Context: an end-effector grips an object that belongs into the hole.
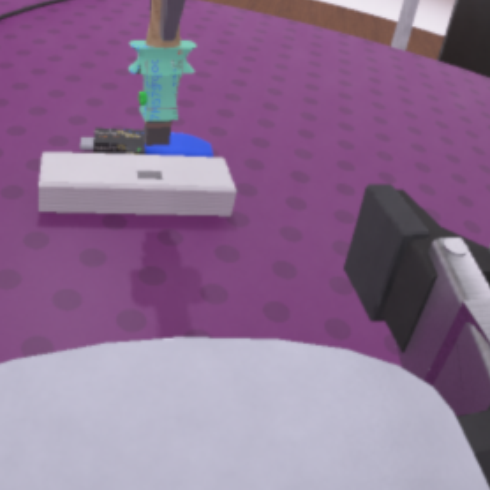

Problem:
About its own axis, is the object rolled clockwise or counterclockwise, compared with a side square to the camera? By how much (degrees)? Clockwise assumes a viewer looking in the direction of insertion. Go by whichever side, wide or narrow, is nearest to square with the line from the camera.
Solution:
Unclear from this view: somewhere between 7.0° counterclockwise and 40.0° counterclockwise. A closer look or another angle would help.
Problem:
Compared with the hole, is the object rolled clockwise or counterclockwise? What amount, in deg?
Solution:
Unclear from this view: probably between 9.0° clockwise and 23.0° counterclockwise. I'd look again from closer, or from another side.
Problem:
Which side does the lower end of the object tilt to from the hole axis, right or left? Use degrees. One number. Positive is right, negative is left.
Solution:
+2.6
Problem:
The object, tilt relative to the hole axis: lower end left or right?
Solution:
right
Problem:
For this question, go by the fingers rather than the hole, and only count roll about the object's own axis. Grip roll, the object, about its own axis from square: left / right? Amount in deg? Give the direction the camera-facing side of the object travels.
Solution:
Unclear from this view: probably between 18.0° left and 14.0° right. A closer look or another angle would help.
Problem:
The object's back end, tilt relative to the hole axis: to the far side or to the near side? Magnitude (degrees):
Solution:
far side, 3.0°
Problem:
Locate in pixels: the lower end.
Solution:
(156, 142)
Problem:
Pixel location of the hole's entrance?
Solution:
(149, 174)
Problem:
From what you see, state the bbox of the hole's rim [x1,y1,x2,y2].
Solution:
[136, 170, 163, 179]
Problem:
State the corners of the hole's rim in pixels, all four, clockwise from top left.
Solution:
(136, 170), (161, 171), (163, 179), (137, 178)
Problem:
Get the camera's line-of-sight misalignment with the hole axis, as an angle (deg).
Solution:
56.2°
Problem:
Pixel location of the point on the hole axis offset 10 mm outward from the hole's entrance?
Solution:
(152, 155)
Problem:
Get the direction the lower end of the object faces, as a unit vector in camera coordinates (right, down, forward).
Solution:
[-0.03, 0.82, 0.56]
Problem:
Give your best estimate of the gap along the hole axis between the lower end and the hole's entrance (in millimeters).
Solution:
16 mm
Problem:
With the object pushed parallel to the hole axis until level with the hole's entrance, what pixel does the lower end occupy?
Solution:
(152, 173)
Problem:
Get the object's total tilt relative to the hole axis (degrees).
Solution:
3.9°
